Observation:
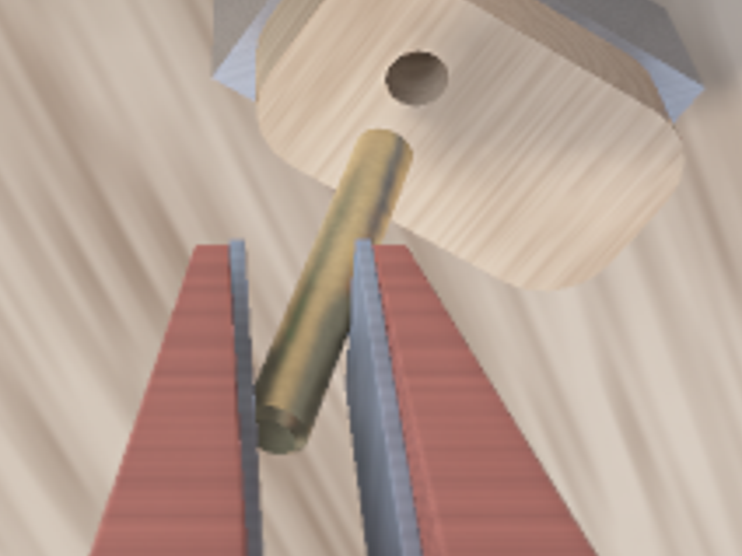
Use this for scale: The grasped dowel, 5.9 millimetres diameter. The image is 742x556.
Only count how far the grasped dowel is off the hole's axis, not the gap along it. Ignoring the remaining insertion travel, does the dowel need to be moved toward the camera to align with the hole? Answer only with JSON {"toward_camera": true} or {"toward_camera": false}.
{"toward_camera": true}
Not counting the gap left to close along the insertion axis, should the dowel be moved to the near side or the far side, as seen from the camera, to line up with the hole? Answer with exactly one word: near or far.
near
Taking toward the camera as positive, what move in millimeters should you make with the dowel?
3.0 mm
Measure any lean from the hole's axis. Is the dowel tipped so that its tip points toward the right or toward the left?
Its tip points toward the right.
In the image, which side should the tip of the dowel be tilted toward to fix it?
Left
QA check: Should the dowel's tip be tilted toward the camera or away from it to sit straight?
The tip should be tilted 5.6° away from the camera.
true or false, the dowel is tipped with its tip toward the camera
true
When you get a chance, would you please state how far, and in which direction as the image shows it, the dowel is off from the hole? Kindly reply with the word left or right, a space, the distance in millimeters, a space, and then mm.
left 4.2 mm
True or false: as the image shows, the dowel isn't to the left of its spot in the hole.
False
